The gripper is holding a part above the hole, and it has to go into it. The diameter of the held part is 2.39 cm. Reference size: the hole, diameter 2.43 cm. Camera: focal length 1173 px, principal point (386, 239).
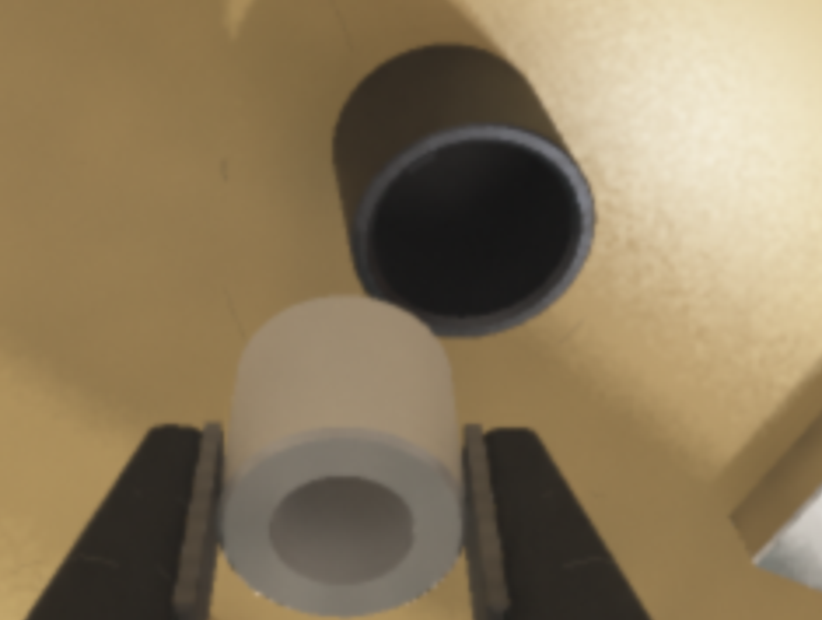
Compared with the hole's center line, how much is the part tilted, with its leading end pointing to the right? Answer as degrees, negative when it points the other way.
+5

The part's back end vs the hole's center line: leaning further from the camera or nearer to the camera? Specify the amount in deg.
3 deg nearer

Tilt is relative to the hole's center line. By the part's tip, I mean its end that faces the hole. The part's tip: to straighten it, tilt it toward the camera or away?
Toward, by 3°.

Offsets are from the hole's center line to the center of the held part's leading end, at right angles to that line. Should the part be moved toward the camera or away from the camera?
toward the camera

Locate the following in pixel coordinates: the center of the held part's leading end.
(344, 387)

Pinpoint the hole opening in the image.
(474, 237)

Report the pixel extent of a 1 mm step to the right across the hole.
8.4

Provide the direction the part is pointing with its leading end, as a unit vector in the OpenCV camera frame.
[-0.02, -0.49, 0.87]

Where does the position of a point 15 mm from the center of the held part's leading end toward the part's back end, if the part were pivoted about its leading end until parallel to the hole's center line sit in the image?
(358, 479)
